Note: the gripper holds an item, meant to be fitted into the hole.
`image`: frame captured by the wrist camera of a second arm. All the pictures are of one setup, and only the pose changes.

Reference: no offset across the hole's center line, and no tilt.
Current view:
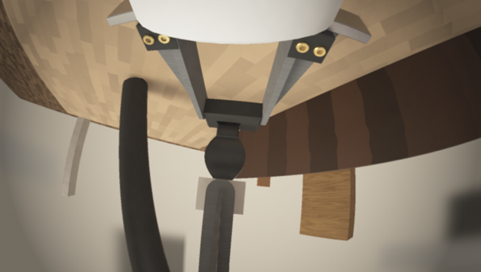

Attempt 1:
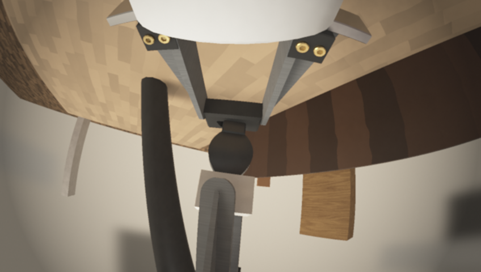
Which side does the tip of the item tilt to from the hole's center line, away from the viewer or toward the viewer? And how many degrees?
12 deg away
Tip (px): (234, 125)
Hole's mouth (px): (228, 124)
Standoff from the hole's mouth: 2.4 mm

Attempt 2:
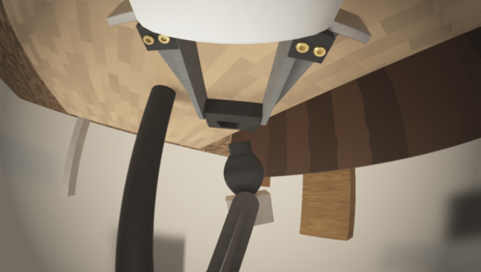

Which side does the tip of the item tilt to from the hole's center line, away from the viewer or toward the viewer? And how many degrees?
11 deg toward
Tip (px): (238, 142)
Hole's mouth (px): (228, 124)
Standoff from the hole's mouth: 15.4 mm

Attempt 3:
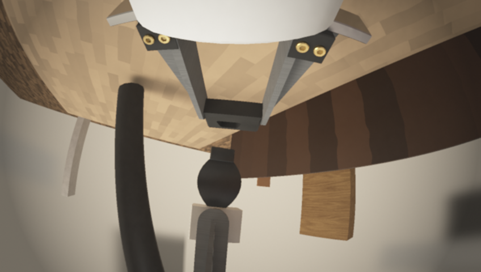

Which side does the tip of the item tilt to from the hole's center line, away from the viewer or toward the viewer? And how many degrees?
0 deg
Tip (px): (222, 149)
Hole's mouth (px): (228, 124)
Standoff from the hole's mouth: 24.6 mm

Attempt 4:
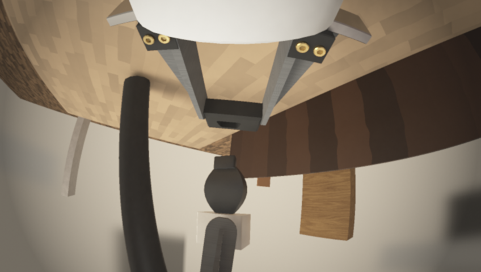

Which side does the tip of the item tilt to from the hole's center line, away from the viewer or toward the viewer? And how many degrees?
3 deg away
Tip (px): (226, 157)
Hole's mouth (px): (228, 124)
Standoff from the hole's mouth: 29.7 mm
